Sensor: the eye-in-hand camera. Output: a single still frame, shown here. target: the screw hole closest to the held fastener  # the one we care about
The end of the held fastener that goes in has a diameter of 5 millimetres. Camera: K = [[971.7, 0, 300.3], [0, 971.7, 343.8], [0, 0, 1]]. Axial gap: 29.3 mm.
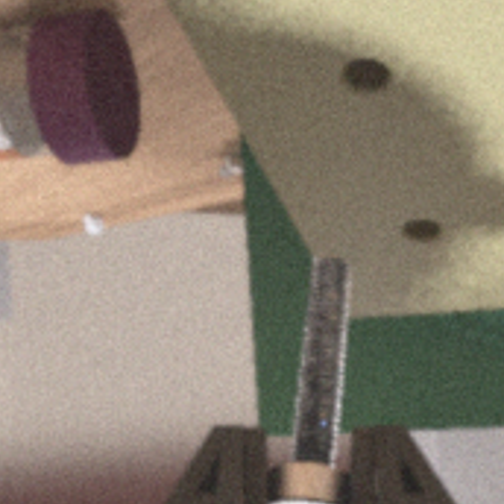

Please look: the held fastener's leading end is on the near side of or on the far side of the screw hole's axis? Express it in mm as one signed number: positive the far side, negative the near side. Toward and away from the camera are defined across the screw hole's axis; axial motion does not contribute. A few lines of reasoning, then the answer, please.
Tip at [332, 264], screw hole at [366, 77]
Gap along the axis ≈ 29.3 mm
Pushed straight in, it lands at [347, 76]
Its miss has a component of 0.0 px to the far side
Scale that way ≈ 4.96 px/mm
Offset = 0.0 / 4.96 = 0.0 mm
=> 0.0
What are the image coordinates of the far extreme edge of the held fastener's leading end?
[332, 274]
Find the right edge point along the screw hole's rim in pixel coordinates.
[389, 78]
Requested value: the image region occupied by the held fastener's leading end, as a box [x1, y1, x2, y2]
[313, 255, 351, 274]
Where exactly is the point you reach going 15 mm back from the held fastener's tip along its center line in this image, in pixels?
[321, 377]
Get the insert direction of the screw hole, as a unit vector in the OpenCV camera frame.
[0.08, -0.91, 0.42]
